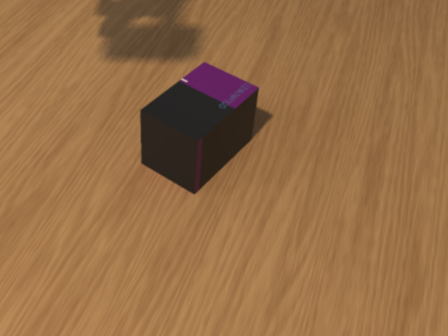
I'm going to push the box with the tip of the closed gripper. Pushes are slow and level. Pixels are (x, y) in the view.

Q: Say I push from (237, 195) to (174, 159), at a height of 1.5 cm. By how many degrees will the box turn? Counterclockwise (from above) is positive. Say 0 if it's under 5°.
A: -33
